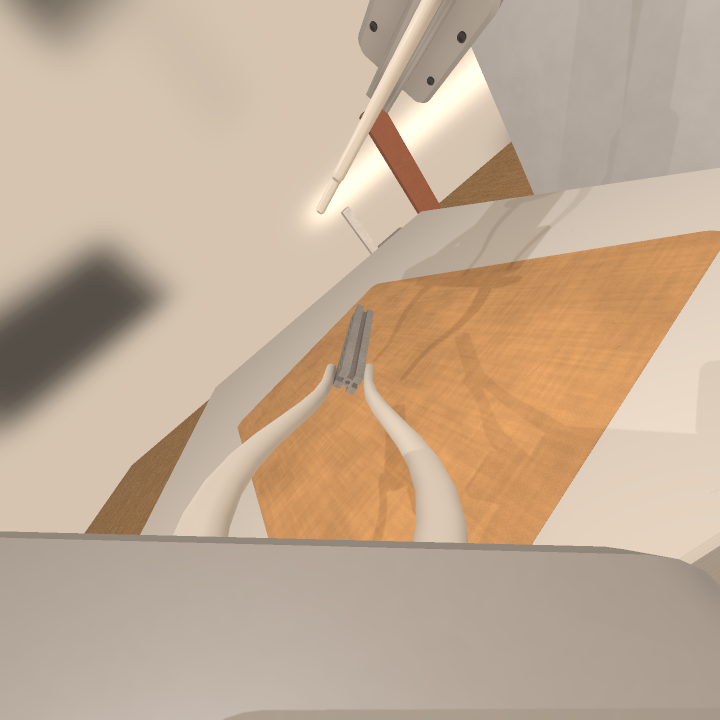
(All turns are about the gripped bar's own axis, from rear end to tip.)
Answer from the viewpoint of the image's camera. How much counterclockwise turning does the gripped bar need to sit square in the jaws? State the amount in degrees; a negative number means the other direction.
27

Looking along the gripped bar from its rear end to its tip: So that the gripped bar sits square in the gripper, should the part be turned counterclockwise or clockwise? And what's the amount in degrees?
Counterclockwise, 27 deg

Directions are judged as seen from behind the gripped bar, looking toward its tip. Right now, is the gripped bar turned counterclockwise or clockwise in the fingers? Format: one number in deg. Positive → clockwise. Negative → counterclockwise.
27

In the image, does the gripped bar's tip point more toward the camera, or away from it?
Away
